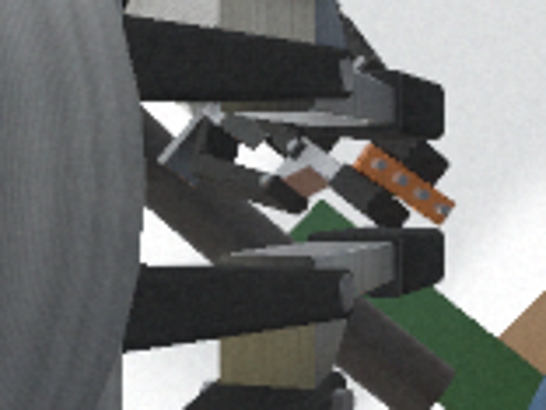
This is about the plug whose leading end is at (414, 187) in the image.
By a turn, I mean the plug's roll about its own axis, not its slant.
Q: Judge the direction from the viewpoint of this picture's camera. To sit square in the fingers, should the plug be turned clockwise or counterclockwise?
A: clockwise
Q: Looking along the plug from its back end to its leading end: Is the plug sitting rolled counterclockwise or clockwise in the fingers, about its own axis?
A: clockwise
